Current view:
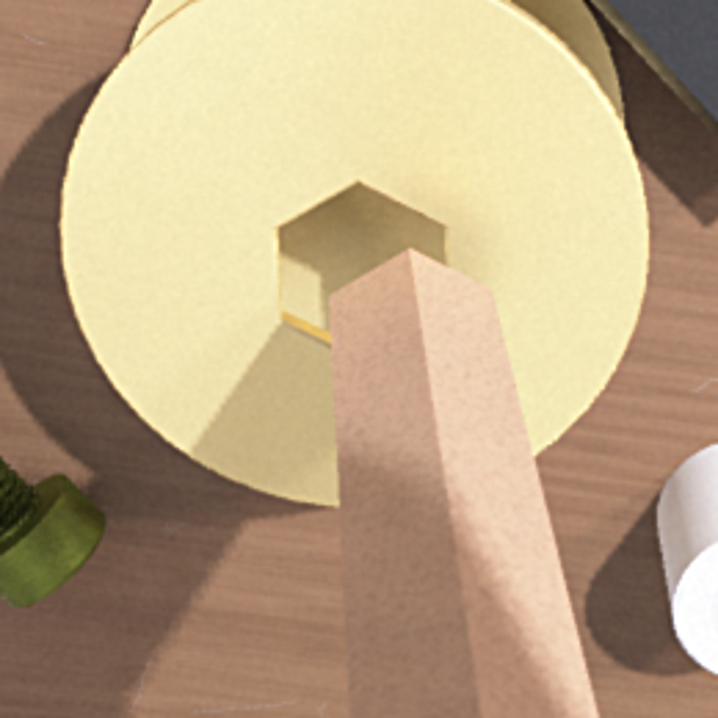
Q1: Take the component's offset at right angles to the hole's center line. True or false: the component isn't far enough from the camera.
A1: False

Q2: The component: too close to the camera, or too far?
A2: Too far

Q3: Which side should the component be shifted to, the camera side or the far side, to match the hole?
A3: The camera side, 2.1 mm.

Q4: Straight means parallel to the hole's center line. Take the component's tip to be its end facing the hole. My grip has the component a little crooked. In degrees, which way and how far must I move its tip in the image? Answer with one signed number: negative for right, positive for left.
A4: -5°

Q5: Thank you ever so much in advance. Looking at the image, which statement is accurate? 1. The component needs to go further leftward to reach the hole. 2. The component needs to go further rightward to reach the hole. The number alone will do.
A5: 1

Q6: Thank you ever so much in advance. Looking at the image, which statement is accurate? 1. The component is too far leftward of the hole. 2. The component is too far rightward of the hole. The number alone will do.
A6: 2

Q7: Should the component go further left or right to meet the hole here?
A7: left
